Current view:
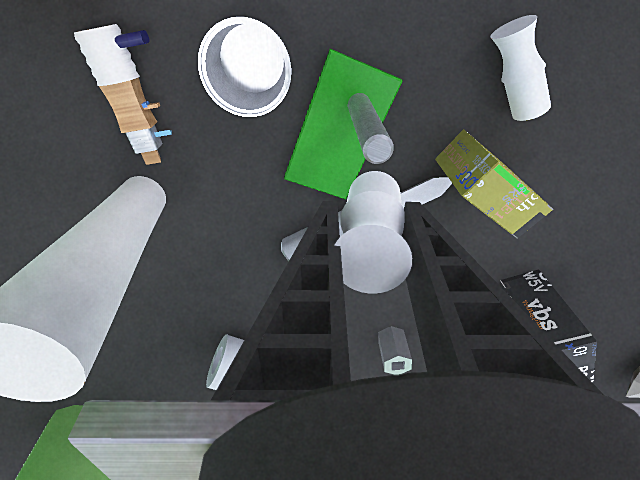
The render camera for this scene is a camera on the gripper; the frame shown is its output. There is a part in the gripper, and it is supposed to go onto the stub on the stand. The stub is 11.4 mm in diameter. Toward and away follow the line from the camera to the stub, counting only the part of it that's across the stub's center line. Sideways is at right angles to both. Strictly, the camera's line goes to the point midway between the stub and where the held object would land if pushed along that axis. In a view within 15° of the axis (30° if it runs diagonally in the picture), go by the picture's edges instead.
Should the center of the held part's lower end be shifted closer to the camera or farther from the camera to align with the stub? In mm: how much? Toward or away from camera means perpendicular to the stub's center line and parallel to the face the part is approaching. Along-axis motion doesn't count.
Closer, 6.2 mm
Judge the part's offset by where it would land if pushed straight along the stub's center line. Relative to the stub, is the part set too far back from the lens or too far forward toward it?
Too far back from the lens, 6.2 mm.
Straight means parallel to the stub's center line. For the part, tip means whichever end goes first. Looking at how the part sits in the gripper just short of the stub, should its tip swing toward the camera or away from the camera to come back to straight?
Its tip should swing 10° toward the camera.
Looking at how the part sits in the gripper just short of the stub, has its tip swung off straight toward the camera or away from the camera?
Its tip has swung 10° away from the camera.
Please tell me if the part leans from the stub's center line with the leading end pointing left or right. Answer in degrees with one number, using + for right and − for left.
7
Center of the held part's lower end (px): [374, 195]
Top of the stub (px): [378, 150]
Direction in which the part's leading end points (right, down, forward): [0.15, -0.47, 0.87]
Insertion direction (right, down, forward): [-0.03, -0.57, 0.82]
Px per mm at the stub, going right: 2.8
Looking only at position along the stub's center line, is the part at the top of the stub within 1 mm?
No
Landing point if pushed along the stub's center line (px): [366, 172]
